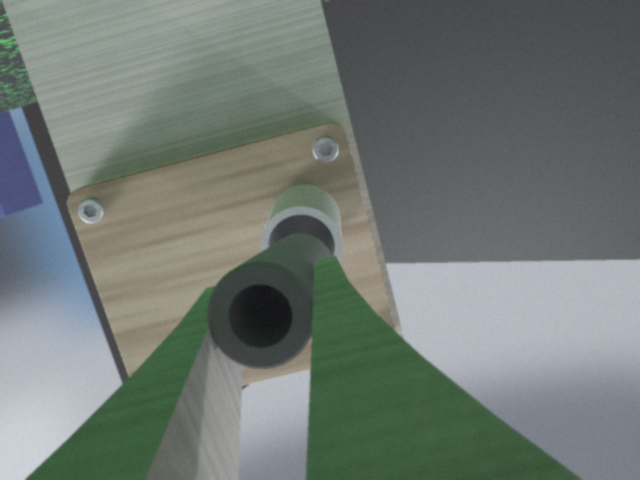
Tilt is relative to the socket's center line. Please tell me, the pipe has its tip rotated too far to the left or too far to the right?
Too far to the right.
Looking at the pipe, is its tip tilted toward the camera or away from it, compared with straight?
away
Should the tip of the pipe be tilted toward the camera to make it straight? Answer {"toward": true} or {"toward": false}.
{"toward": true}
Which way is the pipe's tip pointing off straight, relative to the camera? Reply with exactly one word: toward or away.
away
